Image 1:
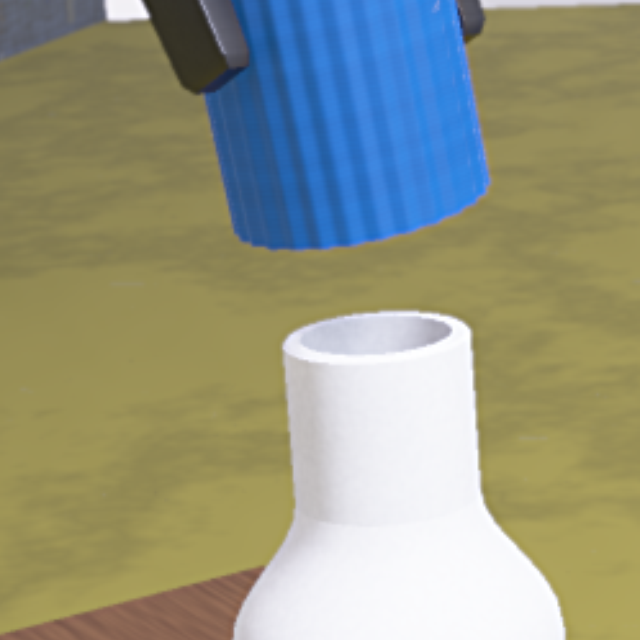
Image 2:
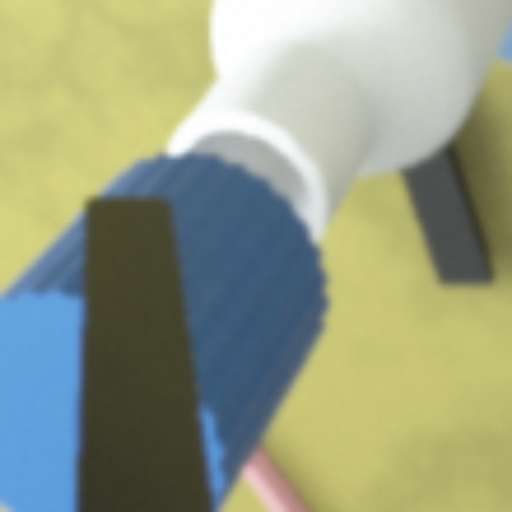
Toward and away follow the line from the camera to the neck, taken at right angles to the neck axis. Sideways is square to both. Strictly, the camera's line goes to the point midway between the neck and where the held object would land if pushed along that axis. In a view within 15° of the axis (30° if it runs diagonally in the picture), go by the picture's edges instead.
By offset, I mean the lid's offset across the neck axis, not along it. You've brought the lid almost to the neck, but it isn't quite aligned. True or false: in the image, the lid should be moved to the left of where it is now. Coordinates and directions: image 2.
True
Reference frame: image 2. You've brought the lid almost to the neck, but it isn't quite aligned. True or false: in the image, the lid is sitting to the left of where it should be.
False
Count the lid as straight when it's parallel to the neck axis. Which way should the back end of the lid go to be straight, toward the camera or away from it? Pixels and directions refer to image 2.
Away from the camera, by 8°.
